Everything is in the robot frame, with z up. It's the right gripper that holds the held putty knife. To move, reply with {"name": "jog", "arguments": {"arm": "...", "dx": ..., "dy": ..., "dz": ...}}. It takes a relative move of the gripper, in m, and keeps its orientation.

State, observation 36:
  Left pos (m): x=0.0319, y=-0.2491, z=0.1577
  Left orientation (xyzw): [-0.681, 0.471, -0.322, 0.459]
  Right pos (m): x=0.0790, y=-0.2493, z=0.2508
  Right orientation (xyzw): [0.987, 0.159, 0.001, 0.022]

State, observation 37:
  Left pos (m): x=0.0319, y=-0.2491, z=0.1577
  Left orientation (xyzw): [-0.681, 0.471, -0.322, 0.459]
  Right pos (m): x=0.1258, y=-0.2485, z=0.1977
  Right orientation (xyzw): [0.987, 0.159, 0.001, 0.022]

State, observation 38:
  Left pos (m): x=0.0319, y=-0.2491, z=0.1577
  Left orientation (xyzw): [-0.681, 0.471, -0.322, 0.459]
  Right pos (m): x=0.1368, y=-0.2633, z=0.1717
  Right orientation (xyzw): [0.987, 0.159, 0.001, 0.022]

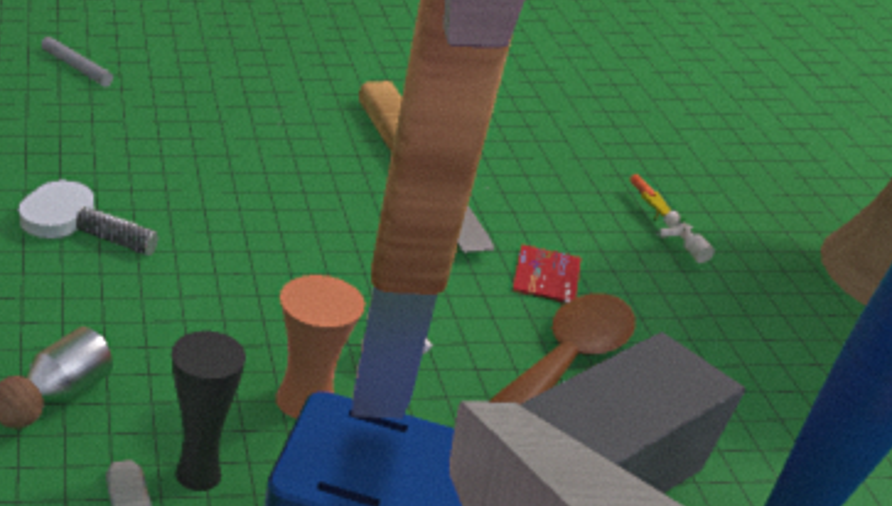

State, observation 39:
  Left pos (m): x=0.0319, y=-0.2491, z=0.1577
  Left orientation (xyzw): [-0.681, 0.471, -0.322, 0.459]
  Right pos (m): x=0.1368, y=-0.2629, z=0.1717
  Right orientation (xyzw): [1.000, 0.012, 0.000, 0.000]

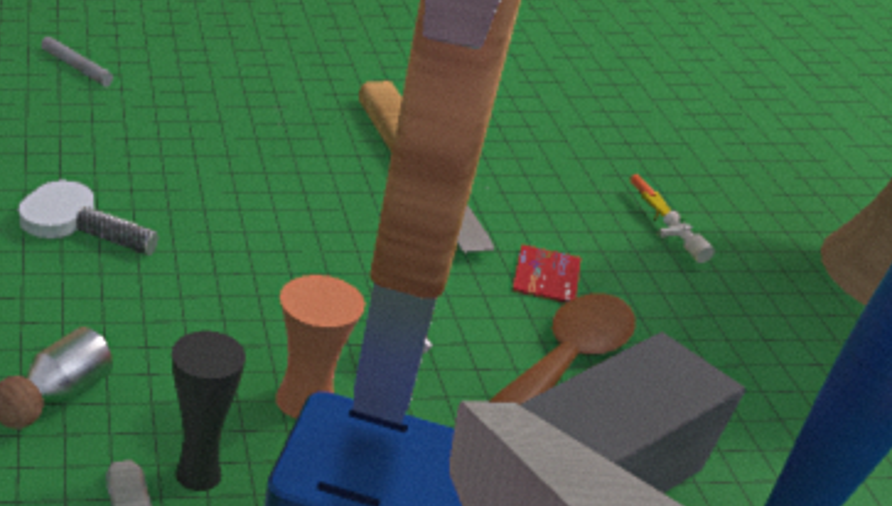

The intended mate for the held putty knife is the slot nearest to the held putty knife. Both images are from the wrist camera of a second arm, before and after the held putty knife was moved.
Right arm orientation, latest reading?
[1.000, 0.012, 0.000, 0.000]

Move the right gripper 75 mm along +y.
{"name": "jog", "arguments": {"arm": "right", "dx": 0.0000, "dy": 0.0750, "dz": 0.0000}}

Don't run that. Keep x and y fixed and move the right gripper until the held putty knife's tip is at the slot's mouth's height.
{"name": "jog", "arguments": {"arm": "right", "dx": 0.0000, "dy": 0.0000, "dz": -0.0036}}
